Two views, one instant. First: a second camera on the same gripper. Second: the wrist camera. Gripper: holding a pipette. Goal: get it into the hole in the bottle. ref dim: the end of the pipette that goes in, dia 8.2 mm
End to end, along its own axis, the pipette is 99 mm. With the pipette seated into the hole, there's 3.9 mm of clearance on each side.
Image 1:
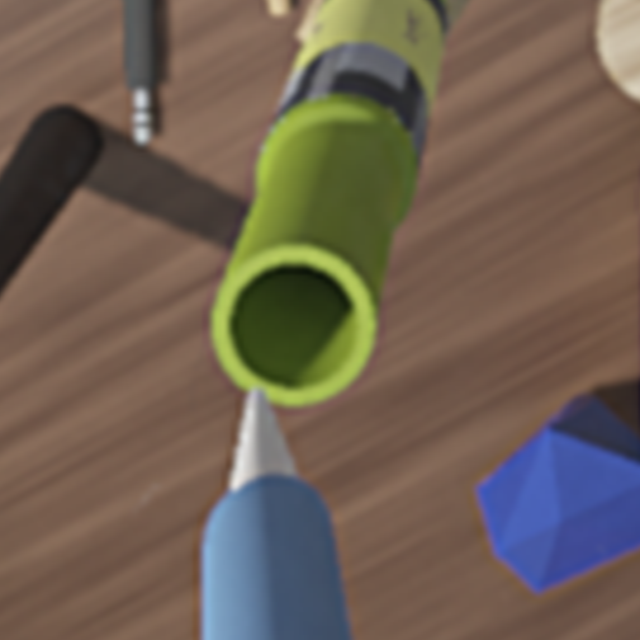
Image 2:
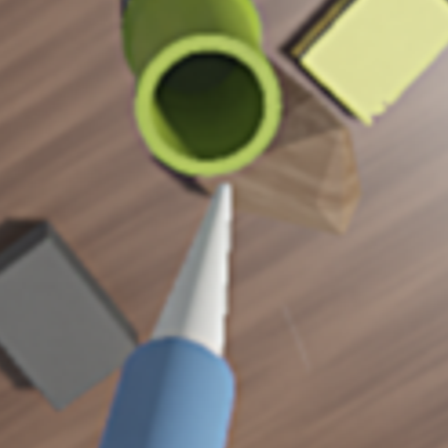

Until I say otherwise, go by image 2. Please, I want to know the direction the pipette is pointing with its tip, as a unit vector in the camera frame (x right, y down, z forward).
[0.12, -0.52, 0.84]
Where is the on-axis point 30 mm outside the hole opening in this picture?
(223, 167)
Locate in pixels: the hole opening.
(208, 106)
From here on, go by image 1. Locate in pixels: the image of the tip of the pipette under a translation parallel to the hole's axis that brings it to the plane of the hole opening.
(290, 291)
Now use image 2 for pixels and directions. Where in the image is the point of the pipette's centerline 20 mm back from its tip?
(204, 271)
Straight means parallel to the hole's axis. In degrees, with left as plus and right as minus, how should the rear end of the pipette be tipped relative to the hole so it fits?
-10°
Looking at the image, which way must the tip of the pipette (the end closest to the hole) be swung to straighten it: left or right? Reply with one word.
left
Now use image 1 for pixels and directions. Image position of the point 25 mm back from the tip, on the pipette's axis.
(264, 473)
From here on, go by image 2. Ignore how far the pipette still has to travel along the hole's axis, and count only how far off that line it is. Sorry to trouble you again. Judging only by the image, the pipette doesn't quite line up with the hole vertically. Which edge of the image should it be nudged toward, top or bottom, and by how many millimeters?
Top, 4.2 mm
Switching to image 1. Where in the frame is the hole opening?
(293, 325)
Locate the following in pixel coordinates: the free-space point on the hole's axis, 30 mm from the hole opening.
(255, 454)
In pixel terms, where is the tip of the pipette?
(258, 395)
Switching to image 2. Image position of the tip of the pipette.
(223, 189)
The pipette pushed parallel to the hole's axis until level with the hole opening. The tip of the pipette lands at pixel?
(210, 135)
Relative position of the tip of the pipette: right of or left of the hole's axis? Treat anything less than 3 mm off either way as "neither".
neither
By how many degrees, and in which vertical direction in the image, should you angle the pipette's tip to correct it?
10° down
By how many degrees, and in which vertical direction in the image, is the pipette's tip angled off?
10° up
